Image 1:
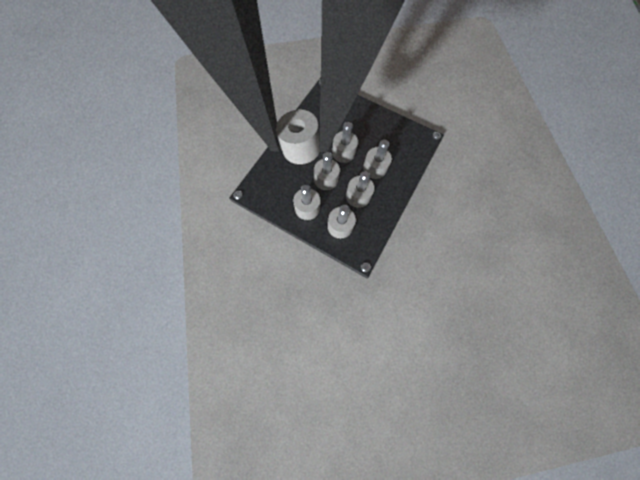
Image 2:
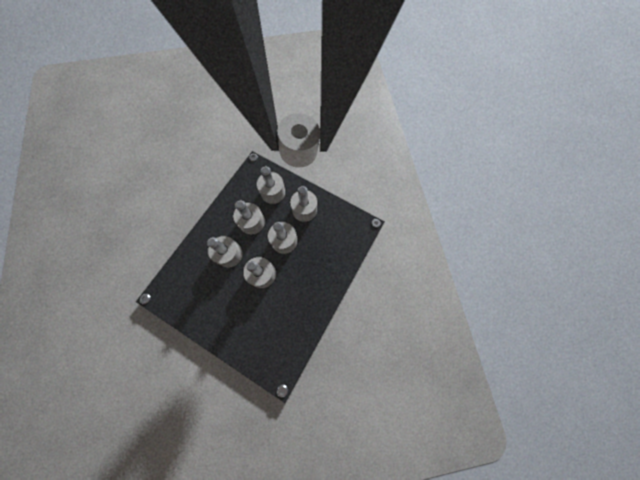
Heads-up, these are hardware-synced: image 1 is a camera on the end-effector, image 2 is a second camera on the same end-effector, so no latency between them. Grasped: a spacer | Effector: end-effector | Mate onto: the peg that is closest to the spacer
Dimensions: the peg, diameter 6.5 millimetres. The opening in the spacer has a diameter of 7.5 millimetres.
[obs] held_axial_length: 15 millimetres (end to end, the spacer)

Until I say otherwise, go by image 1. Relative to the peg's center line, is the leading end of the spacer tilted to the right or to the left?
right

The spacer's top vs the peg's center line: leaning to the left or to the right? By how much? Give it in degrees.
left, 5°

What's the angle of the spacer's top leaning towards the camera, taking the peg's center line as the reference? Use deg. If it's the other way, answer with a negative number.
-3
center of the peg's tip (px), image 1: (305, 188)
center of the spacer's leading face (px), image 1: (301, 148)
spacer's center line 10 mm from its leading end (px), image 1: (298, 133)
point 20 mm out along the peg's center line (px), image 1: (304, 171)
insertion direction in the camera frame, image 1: [-0.01, 0.29, 0.96]
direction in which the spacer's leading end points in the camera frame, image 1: [0.09, 0.32, 0.94]
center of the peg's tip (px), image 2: (302, 190)
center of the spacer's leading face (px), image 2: (298, 150)
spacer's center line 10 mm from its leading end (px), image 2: (298, 138)
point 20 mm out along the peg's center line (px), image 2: (300, 173)
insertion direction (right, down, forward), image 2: [-0.01, 0.29, 0.96]
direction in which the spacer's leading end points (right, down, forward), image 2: [-0.11, 0.24, 0.96]
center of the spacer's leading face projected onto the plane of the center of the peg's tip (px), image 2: (302, 190)
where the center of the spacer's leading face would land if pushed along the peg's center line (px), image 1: (305, 188)

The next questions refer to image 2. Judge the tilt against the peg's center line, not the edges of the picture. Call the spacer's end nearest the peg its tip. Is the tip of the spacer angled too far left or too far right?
Too far left

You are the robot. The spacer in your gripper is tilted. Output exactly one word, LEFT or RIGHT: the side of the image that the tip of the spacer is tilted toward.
LEFT

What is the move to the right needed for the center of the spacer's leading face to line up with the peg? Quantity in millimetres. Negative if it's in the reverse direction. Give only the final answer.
0
